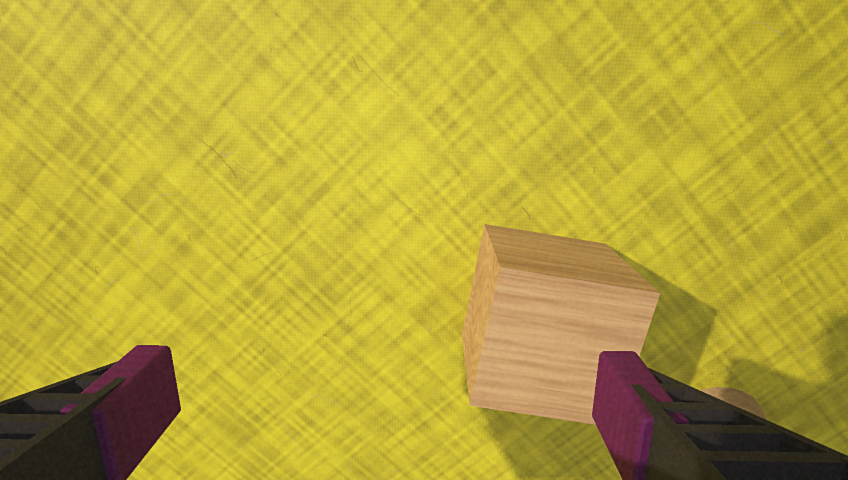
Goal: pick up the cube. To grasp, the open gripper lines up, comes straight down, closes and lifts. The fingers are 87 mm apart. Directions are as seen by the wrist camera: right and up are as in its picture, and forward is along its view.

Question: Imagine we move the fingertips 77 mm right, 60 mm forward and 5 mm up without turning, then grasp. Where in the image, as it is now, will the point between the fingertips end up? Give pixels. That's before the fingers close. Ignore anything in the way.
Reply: (632, 315)

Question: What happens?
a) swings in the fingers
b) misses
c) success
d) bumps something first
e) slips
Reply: d

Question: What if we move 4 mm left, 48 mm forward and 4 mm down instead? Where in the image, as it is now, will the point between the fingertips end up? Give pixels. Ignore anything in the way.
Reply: (382, 350)

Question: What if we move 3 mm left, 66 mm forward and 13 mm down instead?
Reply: (390, 362)
